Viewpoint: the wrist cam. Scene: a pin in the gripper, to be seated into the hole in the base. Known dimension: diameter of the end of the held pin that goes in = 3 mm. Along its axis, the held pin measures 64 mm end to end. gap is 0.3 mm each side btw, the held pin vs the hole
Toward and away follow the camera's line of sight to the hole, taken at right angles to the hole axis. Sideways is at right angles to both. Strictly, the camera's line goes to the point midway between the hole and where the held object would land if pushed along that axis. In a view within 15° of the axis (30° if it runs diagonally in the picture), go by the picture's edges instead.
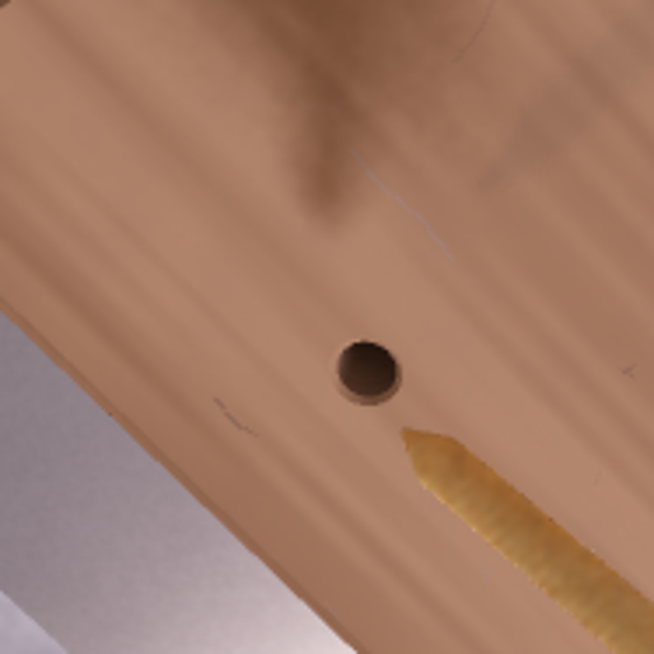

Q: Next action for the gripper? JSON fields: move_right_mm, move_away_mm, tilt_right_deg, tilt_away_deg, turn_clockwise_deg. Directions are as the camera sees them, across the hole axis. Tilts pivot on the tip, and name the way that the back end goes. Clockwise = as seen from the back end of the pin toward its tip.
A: {"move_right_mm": -3.5, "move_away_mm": 3.3, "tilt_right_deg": -31, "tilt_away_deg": 17, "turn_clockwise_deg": 0}
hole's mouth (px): (365, 372)
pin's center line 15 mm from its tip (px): (526, 536)
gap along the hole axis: 11.5 mm
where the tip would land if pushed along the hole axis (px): (438, 351)
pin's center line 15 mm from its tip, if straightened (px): (350, 558)
